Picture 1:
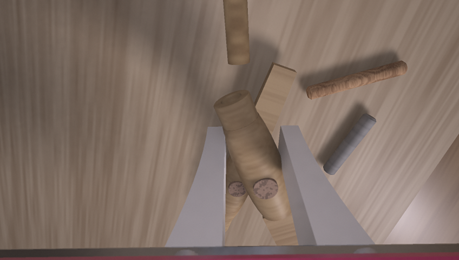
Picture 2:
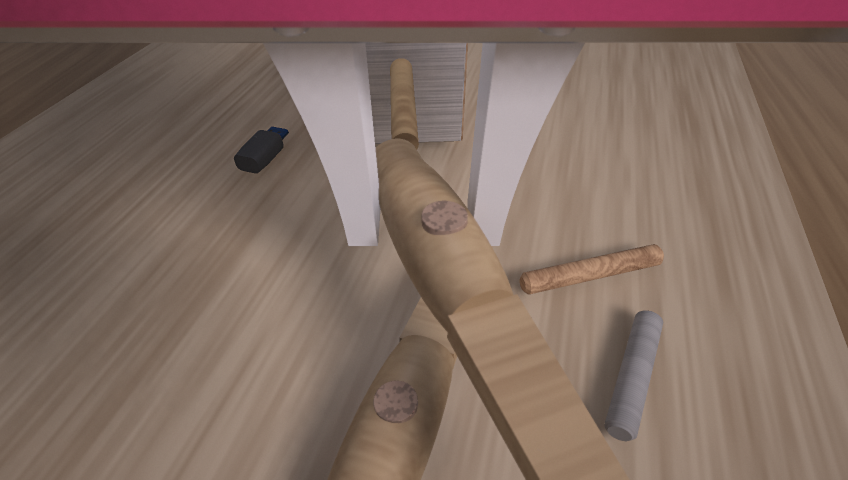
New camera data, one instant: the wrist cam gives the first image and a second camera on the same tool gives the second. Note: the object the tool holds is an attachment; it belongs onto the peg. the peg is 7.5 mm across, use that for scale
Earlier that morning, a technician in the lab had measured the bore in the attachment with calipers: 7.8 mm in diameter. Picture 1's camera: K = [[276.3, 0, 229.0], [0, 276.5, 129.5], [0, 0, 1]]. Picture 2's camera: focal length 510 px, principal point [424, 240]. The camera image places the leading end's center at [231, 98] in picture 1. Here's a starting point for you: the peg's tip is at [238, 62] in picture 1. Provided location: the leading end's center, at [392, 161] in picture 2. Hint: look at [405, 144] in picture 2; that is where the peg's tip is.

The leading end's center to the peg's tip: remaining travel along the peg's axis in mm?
11.6 mm

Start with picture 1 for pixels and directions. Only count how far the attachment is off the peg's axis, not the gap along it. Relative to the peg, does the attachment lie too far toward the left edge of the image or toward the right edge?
It lies too far toward the left edge.

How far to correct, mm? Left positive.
-3.5 mm

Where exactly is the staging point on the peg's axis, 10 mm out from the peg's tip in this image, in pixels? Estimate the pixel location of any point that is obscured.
[240, 90]

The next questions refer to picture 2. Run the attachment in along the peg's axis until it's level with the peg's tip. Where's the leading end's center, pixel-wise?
[391, 136]

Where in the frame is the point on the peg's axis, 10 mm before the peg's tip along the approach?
[406, 166]

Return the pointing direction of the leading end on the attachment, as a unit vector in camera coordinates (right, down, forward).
[-0.36, -0.65, 0.67]

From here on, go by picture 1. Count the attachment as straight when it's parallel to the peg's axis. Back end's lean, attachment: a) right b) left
a

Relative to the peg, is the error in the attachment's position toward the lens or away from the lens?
Toward the lens

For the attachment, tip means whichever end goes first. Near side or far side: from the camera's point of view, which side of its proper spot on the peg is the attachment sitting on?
Near side

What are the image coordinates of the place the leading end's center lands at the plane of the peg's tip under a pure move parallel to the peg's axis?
[228, 65]

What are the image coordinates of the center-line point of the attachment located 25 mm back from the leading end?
[255, 155]

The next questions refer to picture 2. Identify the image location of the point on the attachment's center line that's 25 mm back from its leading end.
[427, 222]

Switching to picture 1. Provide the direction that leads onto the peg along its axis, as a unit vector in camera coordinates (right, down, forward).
[-0.07, -0.90, -0.43]

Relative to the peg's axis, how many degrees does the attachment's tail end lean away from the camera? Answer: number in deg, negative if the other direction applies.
0

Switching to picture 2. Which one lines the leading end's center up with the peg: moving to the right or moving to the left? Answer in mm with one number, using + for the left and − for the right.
-3.5

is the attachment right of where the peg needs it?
no

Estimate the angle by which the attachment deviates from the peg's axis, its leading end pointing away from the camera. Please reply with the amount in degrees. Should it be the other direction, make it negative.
0
